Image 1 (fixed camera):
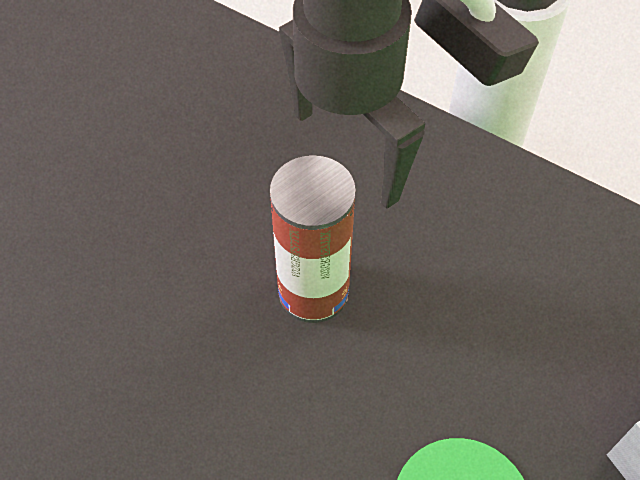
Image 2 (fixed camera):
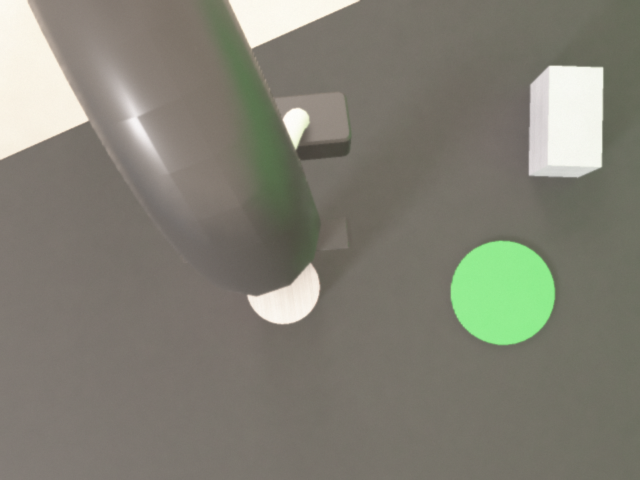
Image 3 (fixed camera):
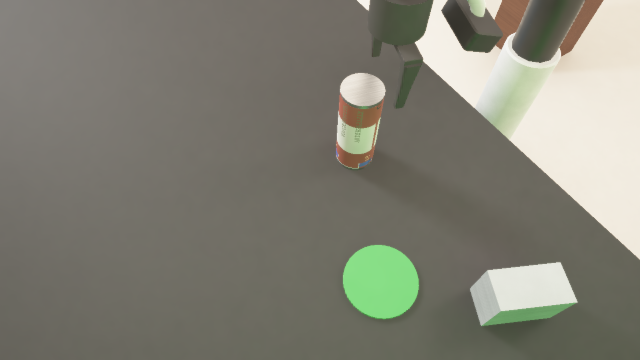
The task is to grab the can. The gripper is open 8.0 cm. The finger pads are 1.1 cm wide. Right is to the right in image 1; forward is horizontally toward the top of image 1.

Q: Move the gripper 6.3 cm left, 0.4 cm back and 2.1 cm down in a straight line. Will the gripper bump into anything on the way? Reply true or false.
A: true
